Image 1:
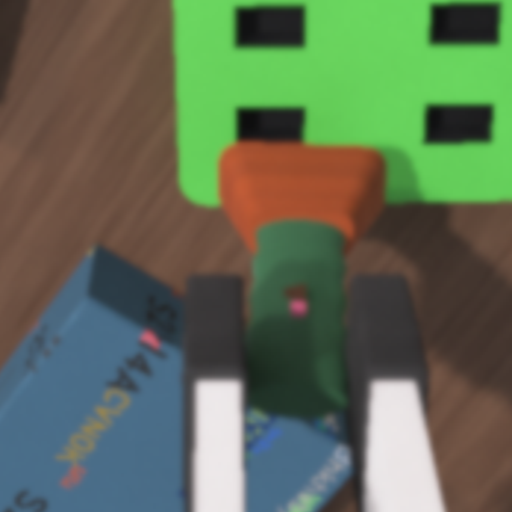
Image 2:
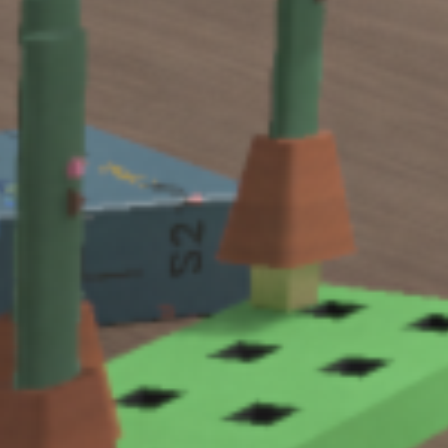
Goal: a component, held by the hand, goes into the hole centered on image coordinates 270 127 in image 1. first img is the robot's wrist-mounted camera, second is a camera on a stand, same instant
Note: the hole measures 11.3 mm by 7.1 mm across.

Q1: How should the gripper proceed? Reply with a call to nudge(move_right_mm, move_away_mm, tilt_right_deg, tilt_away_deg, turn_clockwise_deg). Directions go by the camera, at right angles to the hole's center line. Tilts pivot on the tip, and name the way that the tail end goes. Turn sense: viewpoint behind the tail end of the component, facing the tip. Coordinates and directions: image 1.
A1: nudge(-4.5, -6.2, 4, 0, -1)
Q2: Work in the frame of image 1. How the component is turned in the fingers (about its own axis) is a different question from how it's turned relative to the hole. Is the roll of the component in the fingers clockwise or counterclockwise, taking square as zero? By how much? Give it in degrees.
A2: 0.0°
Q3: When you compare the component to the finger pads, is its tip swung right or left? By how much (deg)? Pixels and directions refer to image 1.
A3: right, 4.0°
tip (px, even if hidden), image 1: [302, 161]
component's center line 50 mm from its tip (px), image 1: [297, 327]
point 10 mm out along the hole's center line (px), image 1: [272, 152]
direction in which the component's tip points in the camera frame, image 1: [0.06, -0.42, 0.90]
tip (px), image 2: [283, 305]
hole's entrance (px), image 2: [333, 310]
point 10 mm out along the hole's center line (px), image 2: [335, 243]
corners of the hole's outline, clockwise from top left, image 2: [295, 314], [327, 300], [370, 305], [339, 320]
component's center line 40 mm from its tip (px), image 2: [299, 34]
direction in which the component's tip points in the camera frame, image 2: [-0.06, 1.00, 0.02]
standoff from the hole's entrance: 1 mm
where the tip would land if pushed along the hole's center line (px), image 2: [283, 312]
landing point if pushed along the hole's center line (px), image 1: [302, 158]
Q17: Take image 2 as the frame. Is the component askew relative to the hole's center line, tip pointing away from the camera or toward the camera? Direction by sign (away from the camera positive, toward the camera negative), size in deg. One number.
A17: -3.7
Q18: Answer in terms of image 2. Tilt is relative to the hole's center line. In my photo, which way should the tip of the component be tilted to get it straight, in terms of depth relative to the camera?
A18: Away from the camera
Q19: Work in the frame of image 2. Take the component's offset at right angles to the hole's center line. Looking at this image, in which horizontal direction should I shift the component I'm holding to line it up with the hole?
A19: To the right.
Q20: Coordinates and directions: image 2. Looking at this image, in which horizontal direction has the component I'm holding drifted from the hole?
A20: To the left.
